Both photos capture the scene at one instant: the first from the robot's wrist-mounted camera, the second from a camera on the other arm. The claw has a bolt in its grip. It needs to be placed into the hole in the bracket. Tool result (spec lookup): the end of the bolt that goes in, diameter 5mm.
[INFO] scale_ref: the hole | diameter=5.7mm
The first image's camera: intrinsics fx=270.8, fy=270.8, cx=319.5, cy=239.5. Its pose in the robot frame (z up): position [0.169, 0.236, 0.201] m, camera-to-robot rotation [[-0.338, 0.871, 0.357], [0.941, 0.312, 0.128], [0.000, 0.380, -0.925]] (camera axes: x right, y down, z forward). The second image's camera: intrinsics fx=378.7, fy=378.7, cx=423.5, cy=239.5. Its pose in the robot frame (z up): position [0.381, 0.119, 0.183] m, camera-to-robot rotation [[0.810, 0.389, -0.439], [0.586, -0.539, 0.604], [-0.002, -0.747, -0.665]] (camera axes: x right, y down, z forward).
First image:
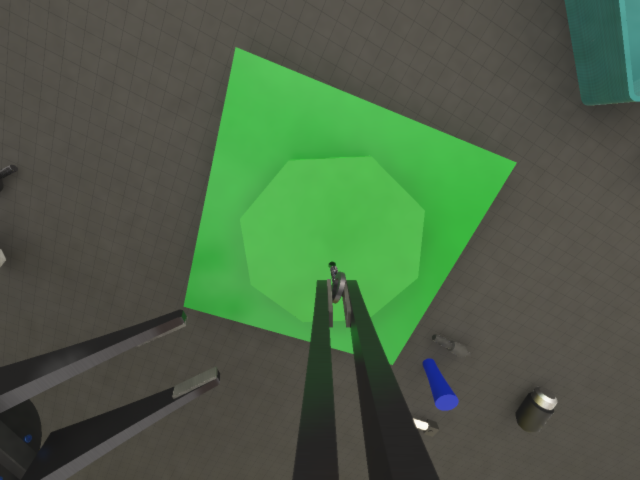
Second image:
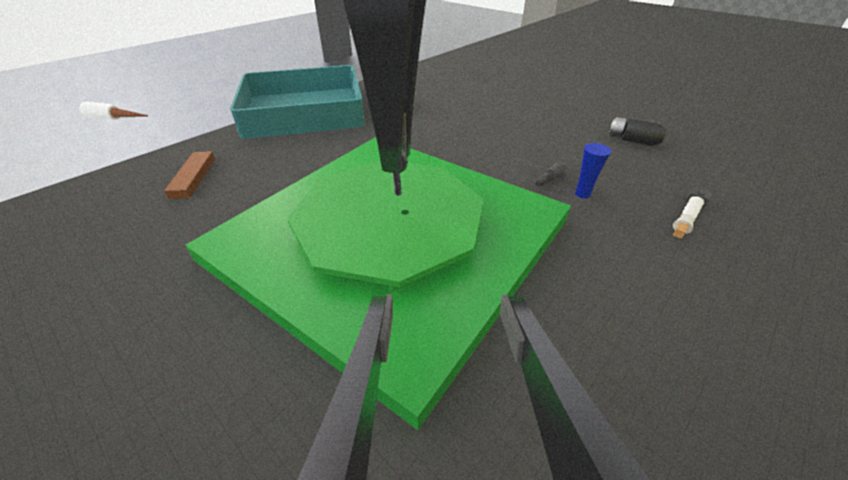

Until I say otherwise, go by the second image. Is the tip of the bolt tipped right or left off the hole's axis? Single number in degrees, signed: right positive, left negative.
2
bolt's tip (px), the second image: [398, 194]
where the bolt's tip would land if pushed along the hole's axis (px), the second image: [399, 210]
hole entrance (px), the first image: [332, 265]
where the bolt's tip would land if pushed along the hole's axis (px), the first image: [332, 259]
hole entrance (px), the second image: [405, 212]
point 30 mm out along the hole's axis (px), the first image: [334, 287]
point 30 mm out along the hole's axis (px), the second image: [403, 173]
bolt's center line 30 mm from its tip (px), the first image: [338, 291]
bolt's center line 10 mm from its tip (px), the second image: [396, 180]
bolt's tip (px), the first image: [333, 268]
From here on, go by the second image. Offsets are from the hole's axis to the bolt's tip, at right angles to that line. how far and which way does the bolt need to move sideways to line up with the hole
3.9 mm right
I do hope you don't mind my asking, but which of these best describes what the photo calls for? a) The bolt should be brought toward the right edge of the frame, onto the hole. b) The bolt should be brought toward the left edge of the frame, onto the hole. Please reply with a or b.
a
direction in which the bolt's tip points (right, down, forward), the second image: [0.05, 0.78, 0.62]
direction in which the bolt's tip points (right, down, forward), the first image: [-0.04, -0.32, 0.95]
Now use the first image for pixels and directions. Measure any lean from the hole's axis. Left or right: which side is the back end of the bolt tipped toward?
Right
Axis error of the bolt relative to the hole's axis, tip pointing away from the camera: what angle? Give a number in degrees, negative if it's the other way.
3
